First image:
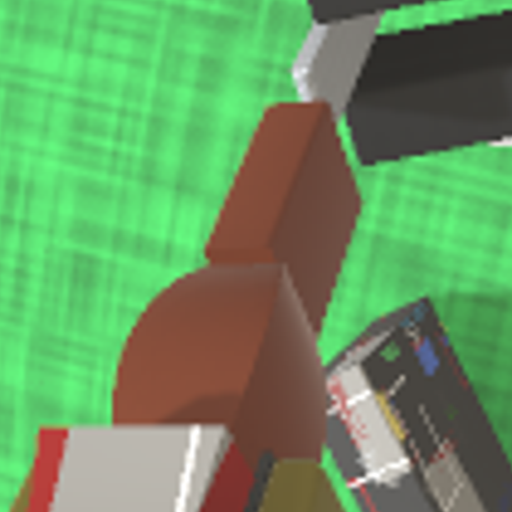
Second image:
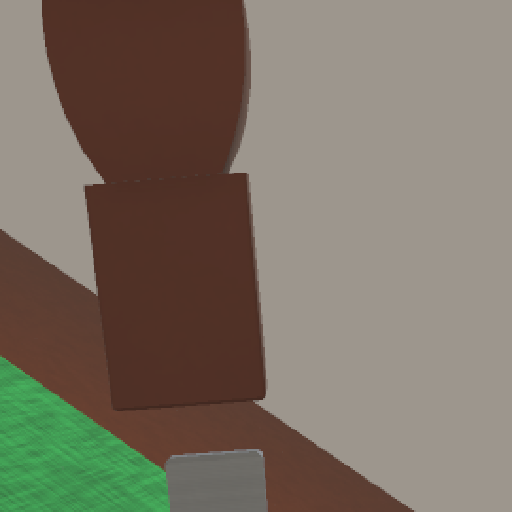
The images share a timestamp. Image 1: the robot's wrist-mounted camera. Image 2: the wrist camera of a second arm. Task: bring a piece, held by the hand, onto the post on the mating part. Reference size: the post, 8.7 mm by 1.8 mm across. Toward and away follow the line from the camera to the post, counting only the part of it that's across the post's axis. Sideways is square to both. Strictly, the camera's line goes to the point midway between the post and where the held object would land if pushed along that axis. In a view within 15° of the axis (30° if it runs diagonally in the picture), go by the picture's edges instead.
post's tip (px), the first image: (310, 108)
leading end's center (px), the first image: (316, 154)
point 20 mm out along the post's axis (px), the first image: (247, 263)
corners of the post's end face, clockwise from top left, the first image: (295, 77), (304, 76), (325, 139), (316, 140)
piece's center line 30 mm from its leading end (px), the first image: (220, 417)
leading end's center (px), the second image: (192, 400)
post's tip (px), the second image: (213, 453)
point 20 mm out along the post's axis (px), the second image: (190, 221)
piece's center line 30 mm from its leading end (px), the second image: (152, 22)
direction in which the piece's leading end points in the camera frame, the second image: [0.08, 0.96, 0.28]
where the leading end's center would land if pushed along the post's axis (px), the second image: (198, 458)
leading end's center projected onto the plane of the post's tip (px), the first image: (331, 117)
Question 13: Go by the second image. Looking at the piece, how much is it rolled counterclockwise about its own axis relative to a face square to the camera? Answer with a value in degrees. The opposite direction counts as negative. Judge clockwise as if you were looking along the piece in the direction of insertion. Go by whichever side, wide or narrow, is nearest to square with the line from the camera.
-6
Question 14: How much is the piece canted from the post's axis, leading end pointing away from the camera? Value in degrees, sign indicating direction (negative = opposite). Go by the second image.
0
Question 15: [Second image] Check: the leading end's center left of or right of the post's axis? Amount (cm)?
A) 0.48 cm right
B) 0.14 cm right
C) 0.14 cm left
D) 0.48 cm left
C
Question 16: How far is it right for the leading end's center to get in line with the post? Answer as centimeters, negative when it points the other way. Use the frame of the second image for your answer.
0.14
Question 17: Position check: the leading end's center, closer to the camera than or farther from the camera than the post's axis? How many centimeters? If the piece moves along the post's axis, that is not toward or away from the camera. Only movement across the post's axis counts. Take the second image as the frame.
closer, 0.17 cm
